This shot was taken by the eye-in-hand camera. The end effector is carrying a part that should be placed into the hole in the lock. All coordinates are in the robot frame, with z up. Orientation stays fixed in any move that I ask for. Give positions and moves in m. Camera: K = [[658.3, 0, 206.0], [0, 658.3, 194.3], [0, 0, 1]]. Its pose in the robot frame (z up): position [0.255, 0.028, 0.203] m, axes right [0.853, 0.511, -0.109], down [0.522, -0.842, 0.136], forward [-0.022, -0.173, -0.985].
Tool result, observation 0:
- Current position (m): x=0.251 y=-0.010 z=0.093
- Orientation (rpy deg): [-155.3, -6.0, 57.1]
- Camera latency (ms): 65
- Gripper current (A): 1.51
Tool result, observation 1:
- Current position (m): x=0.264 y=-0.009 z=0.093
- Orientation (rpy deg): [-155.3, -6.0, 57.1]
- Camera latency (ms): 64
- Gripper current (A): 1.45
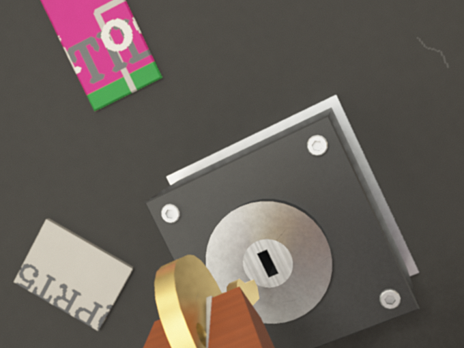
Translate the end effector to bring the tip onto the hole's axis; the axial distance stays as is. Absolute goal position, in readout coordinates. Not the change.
x=0.265 y=-0.007 z=0.093
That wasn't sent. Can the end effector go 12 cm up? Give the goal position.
x=0.264 y=-0.009 z=0.213
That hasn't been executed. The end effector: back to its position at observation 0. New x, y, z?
x=0.251 y=-0.010 z=0.093
